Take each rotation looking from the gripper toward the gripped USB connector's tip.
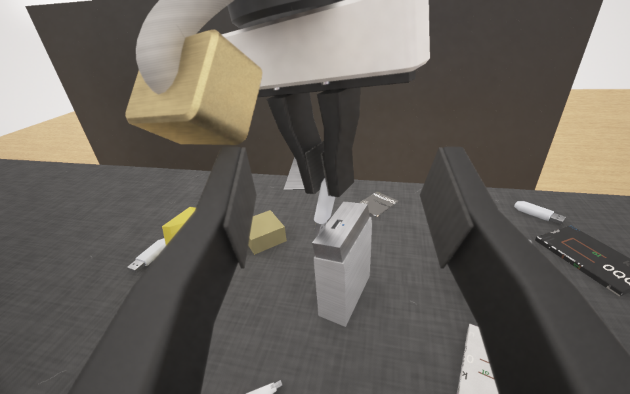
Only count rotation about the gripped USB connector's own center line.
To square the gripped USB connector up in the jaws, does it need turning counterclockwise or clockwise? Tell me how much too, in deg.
5 degrees clockwise
